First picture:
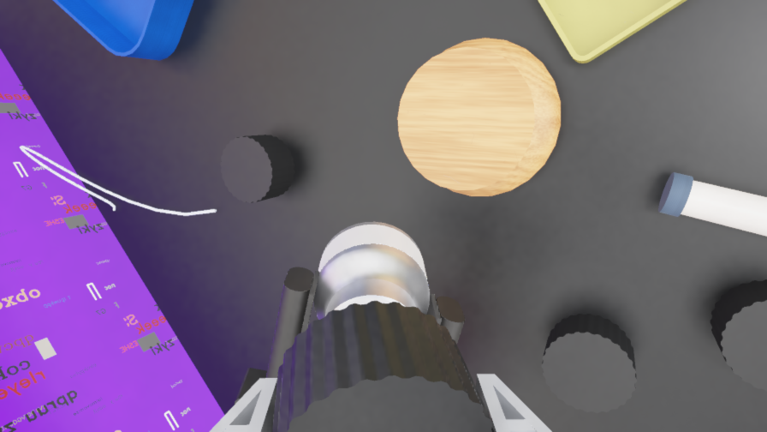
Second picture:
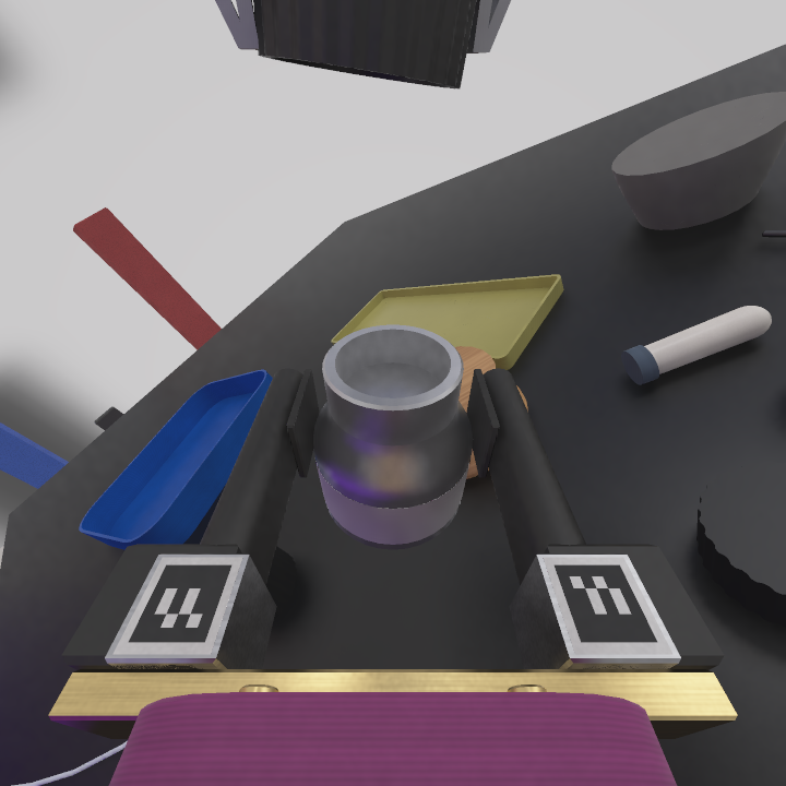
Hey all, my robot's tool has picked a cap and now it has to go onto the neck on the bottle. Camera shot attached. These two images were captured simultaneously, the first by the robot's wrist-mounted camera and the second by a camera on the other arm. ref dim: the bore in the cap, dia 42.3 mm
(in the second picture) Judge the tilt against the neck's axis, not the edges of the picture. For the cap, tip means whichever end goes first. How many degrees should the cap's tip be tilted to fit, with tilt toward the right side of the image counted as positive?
7°

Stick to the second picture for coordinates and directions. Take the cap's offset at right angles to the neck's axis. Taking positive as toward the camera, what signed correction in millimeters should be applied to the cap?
+32.2 mm

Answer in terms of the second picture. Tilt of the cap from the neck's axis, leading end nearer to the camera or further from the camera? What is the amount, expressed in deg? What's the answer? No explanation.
Nearer, 1°

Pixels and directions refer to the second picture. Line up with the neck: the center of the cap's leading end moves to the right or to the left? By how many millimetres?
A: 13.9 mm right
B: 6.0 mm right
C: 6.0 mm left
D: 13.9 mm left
B
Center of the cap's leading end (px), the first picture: [371, 380]
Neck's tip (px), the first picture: [371, 339]
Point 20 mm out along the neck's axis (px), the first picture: [371, 372]
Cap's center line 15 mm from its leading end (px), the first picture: [379, 426]
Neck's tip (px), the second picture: [392, 359]
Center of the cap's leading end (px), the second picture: [363, 73]
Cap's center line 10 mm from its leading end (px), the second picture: [366, 13]
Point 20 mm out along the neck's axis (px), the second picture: [392, 294]
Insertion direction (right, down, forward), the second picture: [0.00, 0.75, 0.66]
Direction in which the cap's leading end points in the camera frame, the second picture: [-0.12, 0.76, 0.64]
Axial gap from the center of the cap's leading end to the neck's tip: 61.6 mm
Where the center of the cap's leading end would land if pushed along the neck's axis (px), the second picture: [372, 306]
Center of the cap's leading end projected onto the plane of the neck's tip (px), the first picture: [372, 267]

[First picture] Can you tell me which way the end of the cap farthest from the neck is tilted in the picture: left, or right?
Right
